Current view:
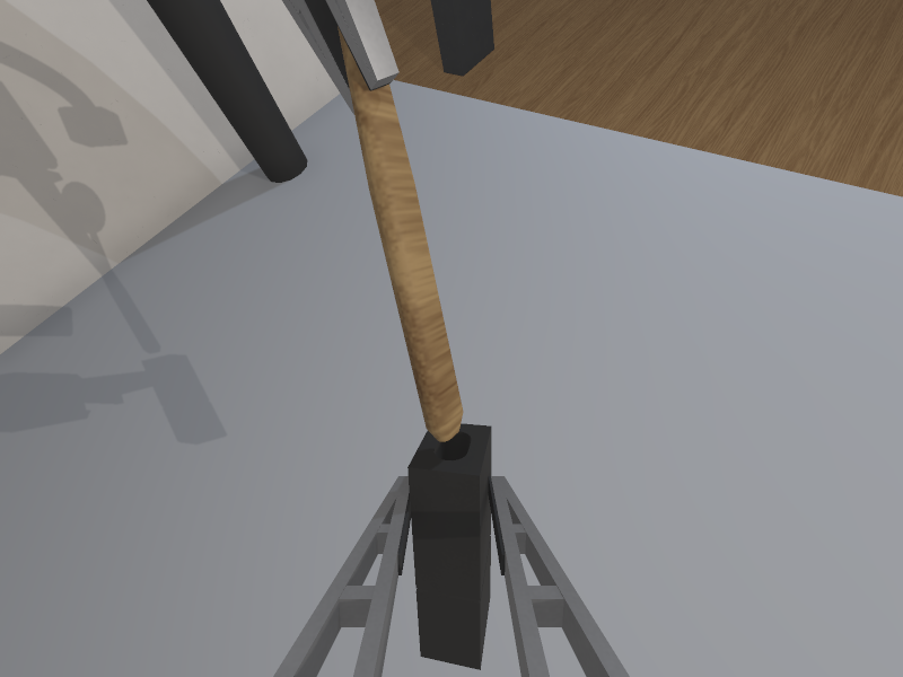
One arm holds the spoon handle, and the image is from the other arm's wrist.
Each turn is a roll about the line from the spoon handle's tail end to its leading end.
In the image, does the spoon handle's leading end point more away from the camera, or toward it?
away

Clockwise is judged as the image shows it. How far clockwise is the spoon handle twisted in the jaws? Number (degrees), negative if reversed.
-26
